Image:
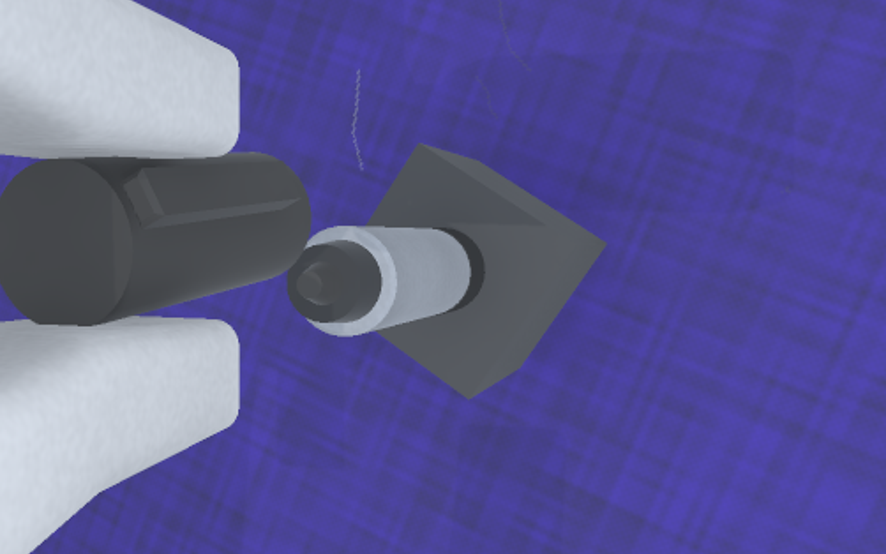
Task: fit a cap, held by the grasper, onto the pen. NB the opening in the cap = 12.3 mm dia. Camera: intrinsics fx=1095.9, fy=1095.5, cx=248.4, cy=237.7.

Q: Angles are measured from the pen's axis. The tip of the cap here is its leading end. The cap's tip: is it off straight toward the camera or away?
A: Toward, by 3°.
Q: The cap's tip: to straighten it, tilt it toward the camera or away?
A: Away, by 3°.
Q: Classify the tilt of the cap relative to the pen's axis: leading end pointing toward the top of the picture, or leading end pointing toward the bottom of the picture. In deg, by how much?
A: Up, 5°
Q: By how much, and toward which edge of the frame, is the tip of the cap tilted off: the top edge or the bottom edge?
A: 5° toward the top edge
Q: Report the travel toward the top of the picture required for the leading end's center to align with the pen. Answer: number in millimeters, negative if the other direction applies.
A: -8.2
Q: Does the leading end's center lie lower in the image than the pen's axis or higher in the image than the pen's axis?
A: Higher
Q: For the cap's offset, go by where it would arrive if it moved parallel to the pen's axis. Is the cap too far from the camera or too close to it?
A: Too far from the camera, by 2.4 mm.
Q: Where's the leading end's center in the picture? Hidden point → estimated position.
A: (253, 216)
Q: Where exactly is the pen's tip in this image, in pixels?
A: (309, 285)
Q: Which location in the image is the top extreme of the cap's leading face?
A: (249, 152)
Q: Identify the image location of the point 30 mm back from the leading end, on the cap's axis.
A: (101, 239)
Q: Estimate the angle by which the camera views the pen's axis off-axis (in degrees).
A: 21°
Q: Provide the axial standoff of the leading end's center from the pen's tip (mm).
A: 10.6 mm
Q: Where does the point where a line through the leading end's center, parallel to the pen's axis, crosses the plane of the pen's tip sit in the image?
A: (288, 218)
